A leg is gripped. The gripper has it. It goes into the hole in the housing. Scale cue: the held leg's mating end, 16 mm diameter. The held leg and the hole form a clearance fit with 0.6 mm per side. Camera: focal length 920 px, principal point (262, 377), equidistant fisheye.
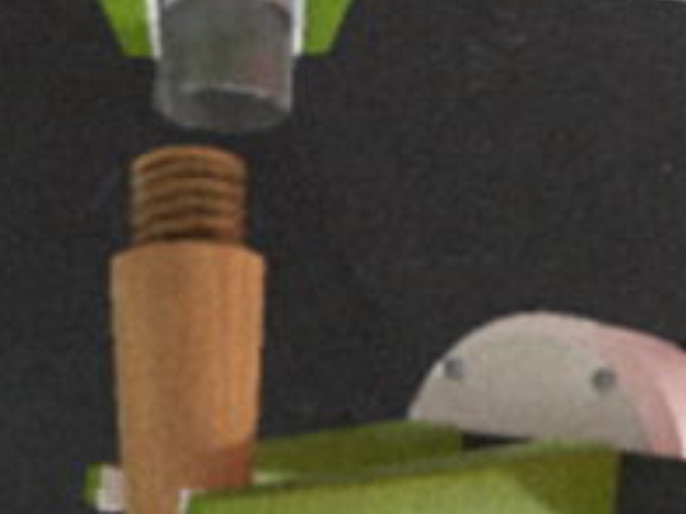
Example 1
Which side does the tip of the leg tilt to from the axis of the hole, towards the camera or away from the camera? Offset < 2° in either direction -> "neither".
Away

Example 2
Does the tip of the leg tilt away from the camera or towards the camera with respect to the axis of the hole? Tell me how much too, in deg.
Away, 6°

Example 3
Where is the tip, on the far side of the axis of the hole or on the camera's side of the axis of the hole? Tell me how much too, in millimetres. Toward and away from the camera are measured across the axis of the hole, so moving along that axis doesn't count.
Camera's side, 6.4 mm

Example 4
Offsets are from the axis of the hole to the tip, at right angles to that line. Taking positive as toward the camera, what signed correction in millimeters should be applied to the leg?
-6.4 mm

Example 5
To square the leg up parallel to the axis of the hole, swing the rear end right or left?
Left

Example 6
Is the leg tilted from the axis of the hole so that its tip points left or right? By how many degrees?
Left, 3°

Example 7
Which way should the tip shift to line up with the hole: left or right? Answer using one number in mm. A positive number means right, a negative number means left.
4.3

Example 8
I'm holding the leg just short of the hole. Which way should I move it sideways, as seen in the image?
Right.

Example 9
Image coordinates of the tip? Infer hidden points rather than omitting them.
(188, 167)

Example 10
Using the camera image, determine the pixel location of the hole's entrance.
(221, 110)

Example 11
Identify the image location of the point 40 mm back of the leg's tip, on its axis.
(188, 459)

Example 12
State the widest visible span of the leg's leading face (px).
105 px

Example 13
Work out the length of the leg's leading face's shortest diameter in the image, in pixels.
38 px

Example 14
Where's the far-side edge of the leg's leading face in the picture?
(187, 185)

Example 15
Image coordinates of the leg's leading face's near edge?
(188, 147)

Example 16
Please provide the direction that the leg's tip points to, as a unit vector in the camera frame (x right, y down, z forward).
[-0.02, -0.99, 0.15]

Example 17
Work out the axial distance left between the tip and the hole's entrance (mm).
10.9 mm

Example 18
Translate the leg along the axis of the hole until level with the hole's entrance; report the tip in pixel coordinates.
(193, 93)

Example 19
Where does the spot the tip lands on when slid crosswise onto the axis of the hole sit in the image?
(217, 181)
